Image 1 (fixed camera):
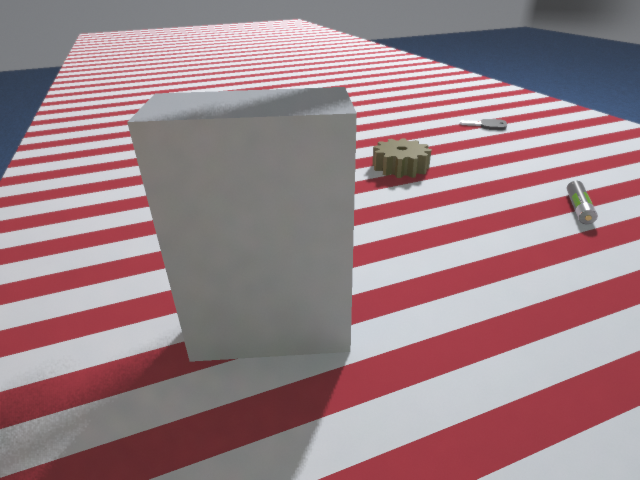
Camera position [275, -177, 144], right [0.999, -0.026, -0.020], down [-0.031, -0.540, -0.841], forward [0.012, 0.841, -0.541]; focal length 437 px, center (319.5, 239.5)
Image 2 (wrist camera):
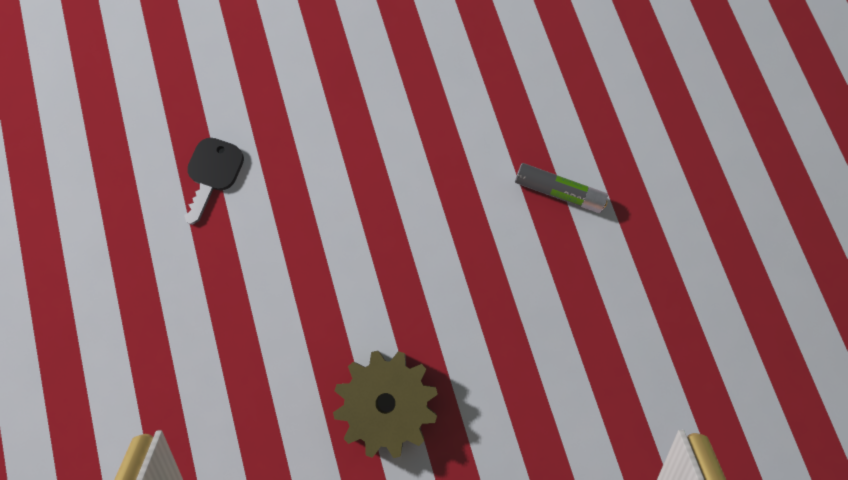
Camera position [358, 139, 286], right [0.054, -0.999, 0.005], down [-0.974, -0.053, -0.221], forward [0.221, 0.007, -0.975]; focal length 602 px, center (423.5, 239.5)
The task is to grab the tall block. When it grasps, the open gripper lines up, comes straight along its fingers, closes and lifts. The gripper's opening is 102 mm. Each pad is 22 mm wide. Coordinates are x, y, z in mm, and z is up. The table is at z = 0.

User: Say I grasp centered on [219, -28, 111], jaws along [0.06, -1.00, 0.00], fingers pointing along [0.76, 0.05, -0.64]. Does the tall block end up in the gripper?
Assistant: No
